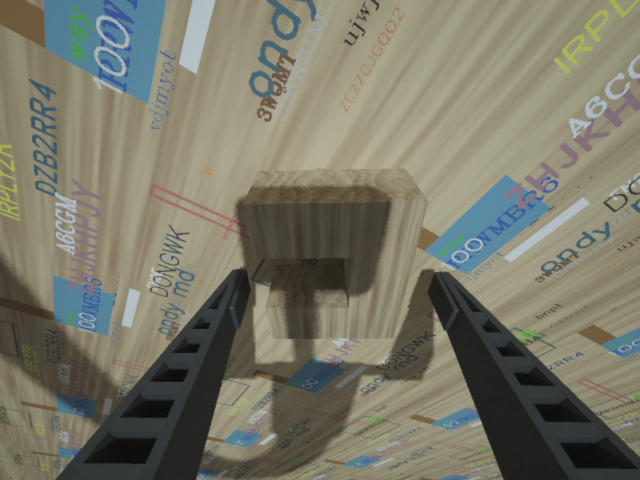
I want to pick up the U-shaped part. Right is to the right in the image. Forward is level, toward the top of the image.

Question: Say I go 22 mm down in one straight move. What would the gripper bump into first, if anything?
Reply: The table
